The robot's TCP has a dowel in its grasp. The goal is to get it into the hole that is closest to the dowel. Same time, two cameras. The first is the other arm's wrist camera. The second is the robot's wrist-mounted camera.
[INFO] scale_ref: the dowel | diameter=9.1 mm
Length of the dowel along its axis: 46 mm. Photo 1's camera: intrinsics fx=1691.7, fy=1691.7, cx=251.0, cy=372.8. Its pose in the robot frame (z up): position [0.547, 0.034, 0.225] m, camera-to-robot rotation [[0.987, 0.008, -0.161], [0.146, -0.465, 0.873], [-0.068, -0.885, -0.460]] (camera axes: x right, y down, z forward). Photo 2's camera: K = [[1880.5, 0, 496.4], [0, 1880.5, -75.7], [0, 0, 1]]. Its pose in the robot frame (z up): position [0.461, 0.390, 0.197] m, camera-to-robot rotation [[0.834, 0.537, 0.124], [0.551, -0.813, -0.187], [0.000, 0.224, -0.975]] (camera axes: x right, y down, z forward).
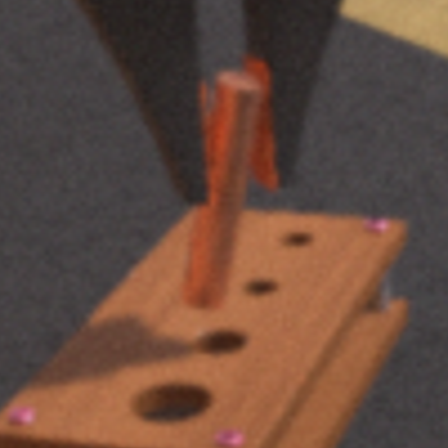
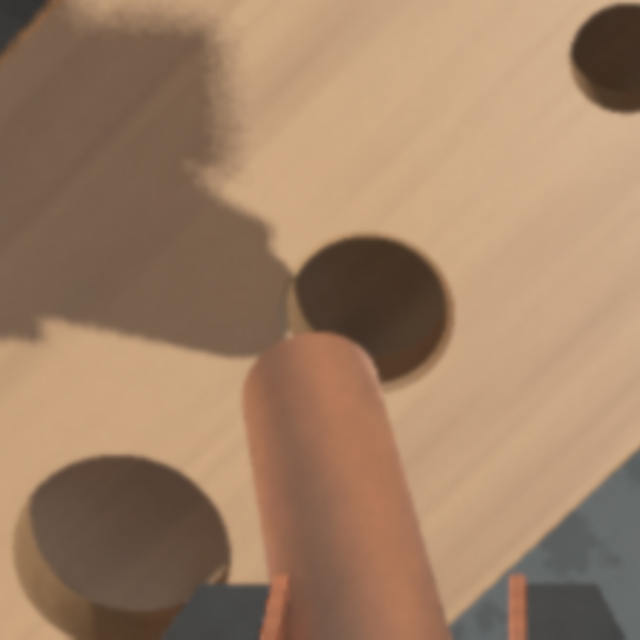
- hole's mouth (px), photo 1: (218, 341)
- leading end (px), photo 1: (202, 300)
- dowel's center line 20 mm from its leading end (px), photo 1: (218, 208)
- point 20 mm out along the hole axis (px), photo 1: (211, 251)
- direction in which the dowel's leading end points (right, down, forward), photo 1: [-0.17, 0.88, 0.45]
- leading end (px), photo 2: (310, 393)
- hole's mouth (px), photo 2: (366, 314)
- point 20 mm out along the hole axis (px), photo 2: (344, 452)
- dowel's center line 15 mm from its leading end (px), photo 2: (340, 531)
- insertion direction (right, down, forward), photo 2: [0.00, -0.22, 0.97]
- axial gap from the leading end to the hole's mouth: 10.4 mm
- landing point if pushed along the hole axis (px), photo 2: (324, 325)
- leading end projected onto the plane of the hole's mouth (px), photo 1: (207, 346)
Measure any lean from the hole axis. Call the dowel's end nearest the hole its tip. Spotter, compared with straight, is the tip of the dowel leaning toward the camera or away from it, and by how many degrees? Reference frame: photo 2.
Toward the camera, 3°
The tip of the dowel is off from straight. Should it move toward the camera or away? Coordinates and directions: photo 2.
away
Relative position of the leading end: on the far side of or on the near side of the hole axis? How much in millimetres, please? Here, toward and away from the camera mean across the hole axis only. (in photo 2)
far side, 1.5 mm
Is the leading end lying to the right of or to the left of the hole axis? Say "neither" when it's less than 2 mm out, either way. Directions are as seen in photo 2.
left
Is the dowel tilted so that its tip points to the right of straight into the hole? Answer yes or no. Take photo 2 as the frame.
no
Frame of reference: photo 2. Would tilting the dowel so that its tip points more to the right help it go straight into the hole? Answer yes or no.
yes
